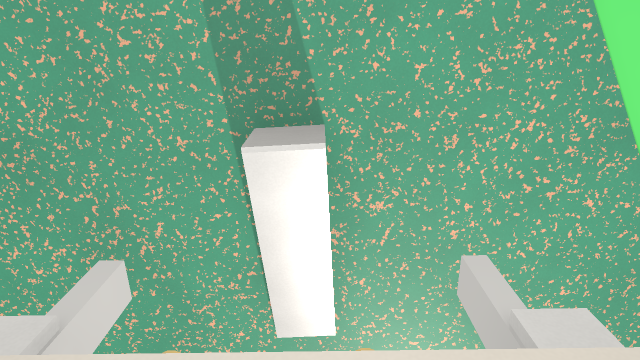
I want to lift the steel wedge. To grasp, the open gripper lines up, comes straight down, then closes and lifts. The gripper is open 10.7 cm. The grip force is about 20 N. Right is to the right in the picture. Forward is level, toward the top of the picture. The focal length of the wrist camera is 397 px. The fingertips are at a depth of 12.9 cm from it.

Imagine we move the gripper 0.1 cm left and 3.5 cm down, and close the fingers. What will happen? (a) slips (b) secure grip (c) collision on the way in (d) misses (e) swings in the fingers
b

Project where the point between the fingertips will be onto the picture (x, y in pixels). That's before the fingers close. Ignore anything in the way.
(295, 227)

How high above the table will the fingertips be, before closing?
1.5 cm

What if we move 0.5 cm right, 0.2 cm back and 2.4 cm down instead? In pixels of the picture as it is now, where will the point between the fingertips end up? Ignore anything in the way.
(309, 246)

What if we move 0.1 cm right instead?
(296, 276)
